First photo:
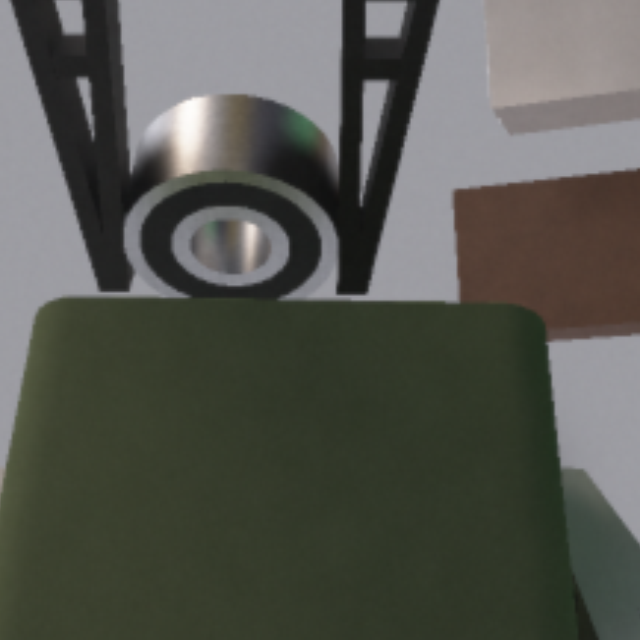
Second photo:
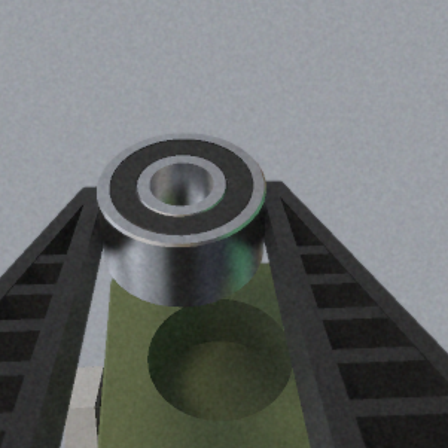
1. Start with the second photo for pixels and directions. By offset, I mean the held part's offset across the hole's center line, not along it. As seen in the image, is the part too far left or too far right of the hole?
Too far left
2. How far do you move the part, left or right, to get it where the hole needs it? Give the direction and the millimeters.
5 mm right
